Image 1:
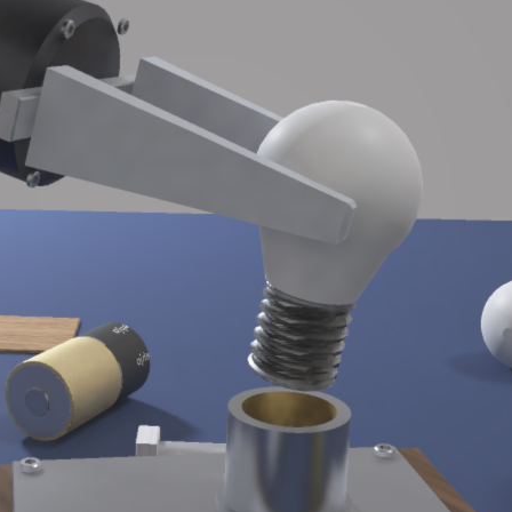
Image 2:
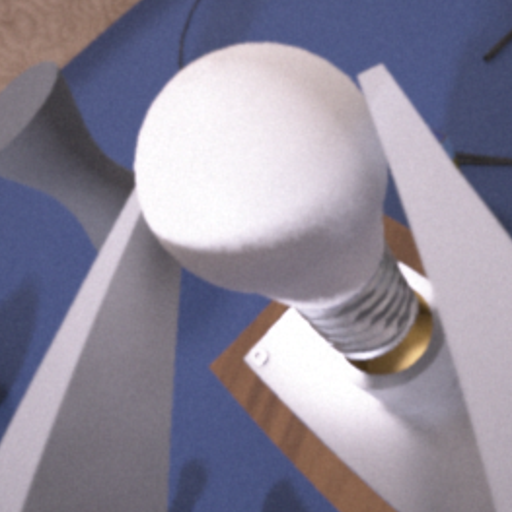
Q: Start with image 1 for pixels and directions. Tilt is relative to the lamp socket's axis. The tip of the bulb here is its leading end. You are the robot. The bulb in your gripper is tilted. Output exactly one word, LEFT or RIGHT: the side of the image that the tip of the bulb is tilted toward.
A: LEFT
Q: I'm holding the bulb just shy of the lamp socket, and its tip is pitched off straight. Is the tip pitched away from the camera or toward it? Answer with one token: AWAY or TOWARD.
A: AWAY
